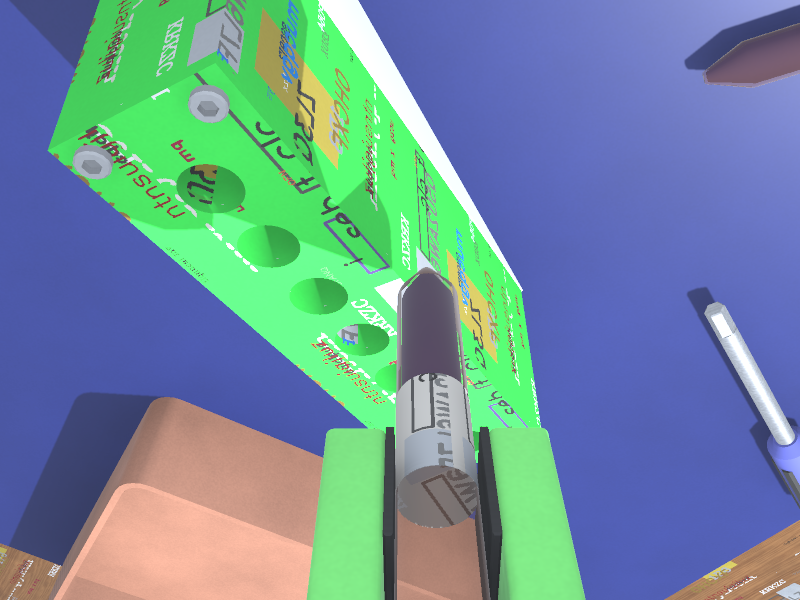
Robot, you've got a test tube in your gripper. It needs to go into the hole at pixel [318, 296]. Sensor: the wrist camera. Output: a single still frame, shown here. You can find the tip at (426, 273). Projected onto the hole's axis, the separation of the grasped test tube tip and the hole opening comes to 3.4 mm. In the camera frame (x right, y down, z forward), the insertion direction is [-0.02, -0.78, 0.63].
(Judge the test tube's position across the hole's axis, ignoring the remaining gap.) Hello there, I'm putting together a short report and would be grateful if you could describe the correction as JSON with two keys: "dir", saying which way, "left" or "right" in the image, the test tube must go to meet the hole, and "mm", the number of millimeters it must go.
{"dir": "left", "mm": 22.3}

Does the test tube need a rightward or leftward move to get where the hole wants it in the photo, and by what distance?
Leftward, 22.3 mm

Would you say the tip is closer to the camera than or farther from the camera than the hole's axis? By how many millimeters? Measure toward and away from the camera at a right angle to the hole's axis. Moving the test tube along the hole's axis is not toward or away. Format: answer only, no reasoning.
closer, 11.5 mm

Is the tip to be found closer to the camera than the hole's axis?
yes

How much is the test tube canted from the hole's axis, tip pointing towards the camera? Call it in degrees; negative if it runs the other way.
-20

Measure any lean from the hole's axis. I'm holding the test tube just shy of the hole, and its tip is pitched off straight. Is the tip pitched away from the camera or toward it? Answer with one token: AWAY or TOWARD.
AWAY
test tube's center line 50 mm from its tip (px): (434, 433)
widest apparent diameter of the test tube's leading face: 14 px
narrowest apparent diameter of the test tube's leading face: 12 px
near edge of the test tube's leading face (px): (426, 267)
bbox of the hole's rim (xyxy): [289, 277, 348, 314]
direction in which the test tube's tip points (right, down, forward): [0.00, -0.51, 0.86]
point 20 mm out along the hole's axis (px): (315, 375)
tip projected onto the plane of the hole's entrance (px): (425, 260)
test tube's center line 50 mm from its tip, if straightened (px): (439, 504)
